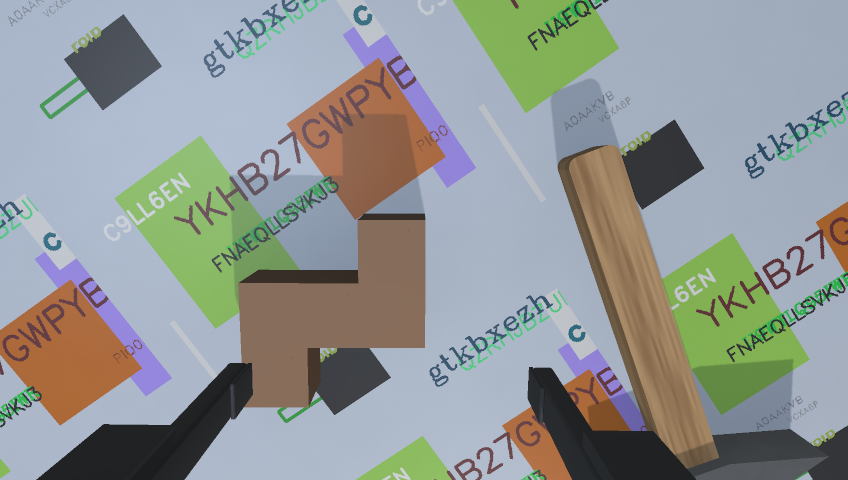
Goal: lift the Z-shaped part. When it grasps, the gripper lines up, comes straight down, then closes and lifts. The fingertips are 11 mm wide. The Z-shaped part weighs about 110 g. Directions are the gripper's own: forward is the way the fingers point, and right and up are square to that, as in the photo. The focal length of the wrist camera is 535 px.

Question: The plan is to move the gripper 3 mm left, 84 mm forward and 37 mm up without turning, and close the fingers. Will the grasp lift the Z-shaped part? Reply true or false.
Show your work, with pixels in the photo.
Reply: Open fingertips: (299, 231) and (489, 235)
Their height above the table: 14 mm
Way in: clear.
The fingers overlap it by 16 mm from their tips.
Width at the pads: 29 mm
Once gripped, the pads press on it head-on.
Weight: about 110 g
Center of mass: (337, 306), 45 mm horizontally from the middle of where it's gripped
The pads can hold that.
Answer: true
